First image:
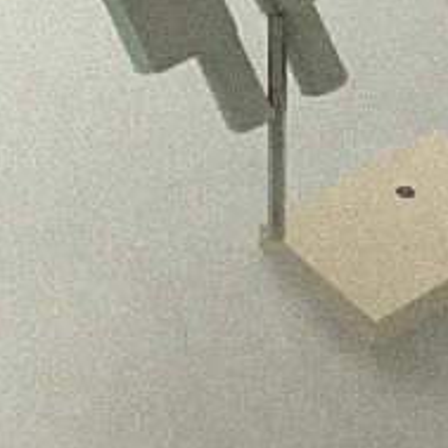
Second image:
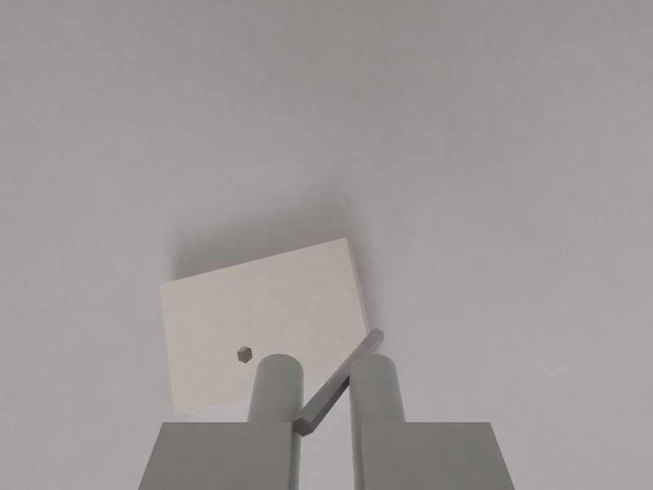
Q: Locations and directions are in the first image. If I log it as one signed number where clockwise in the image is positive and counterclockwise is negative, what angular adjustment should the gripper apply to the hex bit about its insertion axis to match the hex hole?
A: -13°
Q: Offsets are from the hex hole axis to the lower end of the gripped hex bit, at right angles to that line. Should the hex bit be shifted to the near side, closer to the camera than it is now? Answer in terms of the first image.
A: No
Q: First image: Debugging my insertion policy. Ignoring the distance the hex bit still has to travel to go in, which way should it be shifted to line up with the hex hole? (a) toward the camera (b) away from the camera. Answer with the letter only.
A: b
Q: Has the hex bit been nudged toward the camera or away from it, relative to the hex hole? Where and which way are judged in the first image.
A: Toward it
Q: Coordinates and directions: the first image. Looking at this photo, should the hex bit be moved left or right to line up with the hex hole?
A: It should be moved right.
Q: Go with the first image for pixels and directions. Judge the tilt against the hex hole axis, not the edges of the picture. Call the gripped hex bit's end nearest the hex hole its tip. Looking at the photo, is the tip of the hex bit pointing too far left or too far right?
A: It's pointing too far right.
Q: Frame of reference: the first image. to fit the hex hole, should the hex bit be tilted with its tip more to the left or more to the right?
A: left
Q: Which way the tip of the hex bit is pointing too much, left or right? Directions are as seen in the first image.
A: It points too much to the right.
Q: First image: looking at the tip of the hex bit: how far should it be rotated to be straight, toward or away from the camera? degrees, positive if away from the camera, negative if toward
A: +20°
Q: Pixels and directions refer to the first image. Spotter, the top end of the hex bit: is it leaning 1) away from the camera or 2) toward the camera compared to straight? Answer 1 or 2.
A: 1
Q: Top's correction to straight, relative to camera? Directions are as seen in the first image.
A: 20° toward the camera.
